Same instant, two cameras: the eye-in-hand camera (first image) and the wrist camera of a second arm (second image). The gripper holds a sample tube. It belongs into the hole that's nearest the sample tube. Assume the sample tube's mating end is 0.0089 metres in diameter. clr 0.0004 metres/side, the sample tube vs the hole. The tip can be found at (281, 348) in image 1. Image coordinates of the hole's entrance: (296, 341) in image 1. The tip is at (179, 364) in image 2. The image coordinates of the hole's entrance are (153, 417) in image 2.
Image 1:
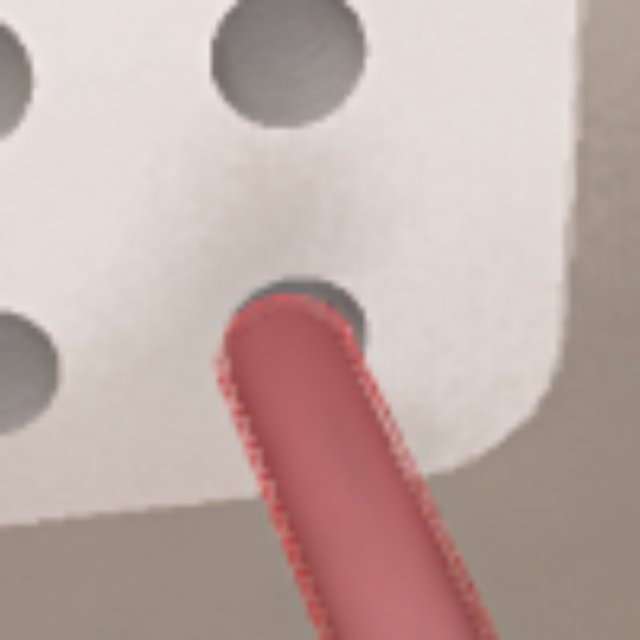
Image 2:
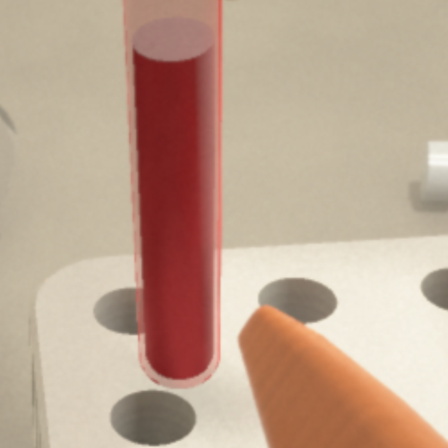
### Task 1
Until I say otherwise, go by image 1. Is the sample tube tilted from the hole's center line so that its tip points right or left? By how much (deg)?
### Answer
Left, 3 deg
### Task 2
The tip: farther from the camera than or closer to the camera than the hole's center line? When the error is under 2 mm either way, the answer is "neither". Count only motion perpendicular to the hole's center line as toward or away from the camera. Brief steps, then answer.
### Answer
Image 1: tip at (281, 348), hole at (296, 341)
Image 2: tip at (179, 364), hole at (153, 417)
Let g be the gap along the axis, d the offset away from image 1's camera, and s the offset to the right in image 1
s ≈ -1.1 mm
In image 1 it looks 0.1 mm out along the axis: 0.53 g + 0.85 d + 0.01 s = 0.1
In image 2 it looks 5.9 mm out along the axis: 0.76 g - 0.25 d - 0.6 s = 5.9
Solving: g = 5.8 mm, d = -3.5 mm
So: Closer
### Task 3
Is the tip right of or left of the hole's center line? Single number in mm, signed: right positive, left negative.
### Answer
-1.1
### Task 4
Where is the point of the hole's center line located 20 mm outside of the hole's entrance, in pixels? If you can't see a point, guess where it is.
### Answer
(356, 511)
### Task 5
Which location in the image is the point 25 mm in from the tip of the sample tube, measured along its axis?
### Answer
(388, 594)
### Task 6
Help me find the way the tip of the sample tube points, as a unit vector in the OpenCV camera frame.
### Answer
[-0.31, -0.62, 0.72]
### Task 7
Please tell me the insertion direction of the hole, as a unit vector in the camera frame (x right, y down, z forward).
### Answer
[-0.25, -0.58, 0.77]
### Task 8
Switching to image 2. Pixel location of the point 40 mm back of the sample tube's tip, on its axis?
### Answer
(173, 42)
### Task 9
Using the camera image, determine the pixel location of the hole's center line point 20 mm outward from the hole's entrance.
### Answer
(156, 270)
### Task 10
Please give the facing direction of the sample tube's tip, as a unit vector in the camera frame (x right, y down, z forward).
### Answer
[0.07, 0.69, 0.72]
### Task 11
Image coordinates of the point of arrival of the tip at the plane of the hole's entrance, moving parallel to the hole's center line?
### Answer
(178, 404)
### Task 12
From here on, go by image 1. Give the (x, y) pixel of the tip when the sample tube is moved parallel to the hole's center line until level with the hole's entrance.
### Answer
(265, 303)
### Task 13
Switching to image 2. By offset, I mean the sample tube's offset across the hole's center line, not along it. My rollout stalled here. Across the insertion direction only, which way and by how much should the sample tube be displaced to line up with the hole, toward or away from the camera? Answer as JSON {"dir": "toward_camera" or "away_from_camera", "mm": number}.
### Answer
{"dir": "toward_camera", "mm": 2.4}
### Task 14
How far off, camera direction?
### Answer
2.4 mm too far from the camera.
